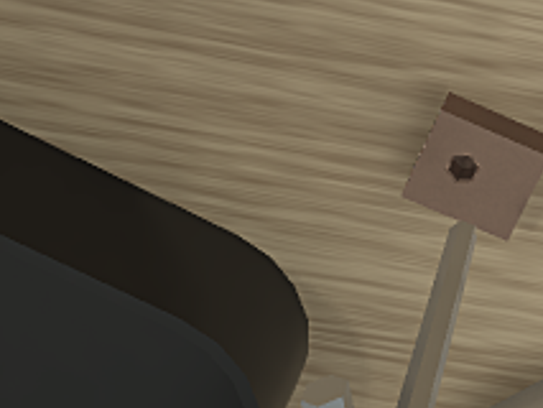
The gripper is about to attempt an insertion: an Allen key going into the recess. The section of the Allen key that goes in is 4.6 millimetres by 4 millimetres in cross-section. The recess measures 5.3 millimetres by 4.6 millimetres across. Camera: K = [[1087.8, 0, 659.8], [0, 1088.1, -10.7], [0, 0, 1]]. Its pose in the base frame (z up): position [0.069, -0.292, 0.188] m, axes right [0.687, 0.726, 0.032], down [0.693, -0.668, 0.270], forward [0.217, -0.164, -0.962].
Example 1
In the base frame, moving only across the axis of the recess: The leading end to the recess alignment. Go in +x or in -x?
-x
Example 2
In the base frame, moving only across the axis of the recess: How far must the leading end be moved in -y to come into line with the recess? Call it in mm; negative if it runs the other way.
+0.6
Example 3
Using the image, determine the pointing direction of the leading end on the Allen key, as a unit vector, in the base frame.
[-0.03, 0.04, -1.00]
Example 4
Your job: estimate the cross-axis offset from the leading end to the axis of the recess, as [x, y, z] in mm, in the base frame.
[-3.4, -0.6, 0.0]
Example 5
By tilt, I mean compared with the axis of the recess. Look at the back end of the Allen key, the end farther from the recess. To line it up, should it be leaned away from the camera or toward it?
Toward it
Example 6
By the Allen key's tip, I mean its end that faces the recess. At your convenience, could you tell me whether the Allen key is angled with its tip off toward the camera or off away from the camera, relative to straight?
Toward
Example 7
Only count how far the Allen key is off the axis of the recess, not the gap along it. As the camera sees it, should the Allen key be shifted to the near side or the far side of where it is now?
the near side
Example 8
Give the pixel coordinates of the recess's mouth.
(462, 169)
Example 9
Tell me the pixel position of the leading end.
(463, 232)
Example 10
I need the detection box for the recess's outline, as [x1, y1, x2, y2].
[448, 156, 477, 181]
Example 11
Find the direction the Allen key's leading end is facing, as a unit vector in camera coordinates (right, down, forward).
[-0.03, -0.32, 0.95]
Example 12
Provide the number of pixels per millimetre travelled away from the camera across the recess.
5.1
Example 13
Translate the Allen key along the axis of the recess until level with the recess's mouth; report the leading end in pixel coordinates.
(478, 179)
